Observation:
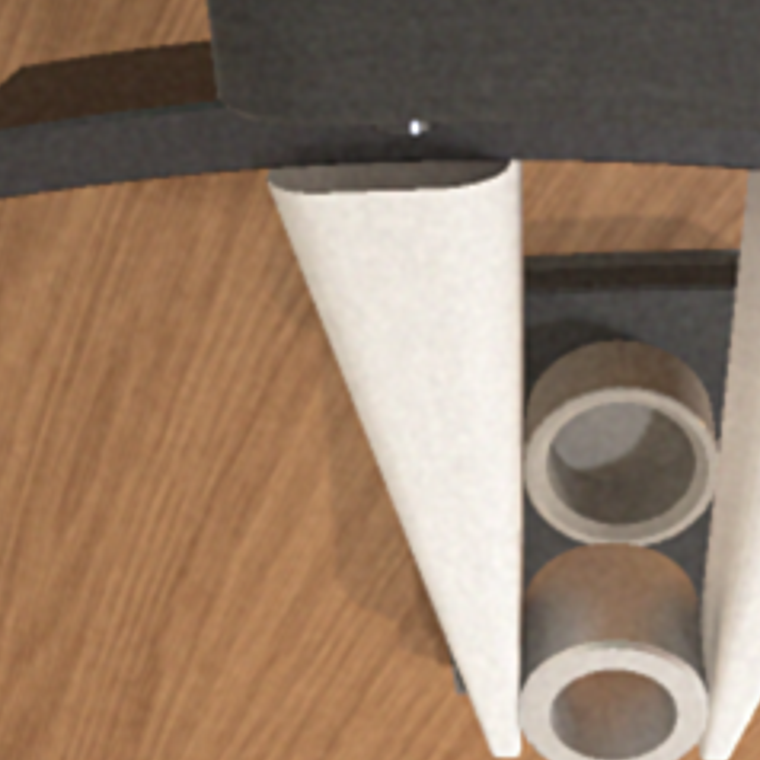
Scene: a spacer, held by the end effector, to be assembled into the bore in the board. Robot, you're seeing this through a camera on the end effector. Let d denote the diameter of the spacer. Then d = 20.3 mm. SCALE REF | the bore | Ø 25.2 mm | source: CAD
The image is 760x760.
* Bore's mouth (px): (621, 472)
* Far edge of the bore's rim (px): (623, 531)
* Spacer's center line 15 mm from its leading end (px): (613, 700)
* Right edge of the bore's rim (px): (696, 470)
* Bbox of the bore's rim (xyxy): [545, 408, 696, 531]
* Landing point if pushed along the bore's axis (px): (603, 347)
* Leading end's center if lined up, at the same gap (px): (632, 754)

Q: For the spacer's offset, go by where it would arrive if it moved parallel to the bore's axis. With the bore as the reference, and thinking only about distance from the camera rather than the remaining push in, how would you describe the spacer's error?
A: Closer to the camera than the target

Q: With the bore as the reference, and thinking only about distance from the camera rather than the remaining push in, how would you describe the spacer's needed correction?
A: Further from the camera
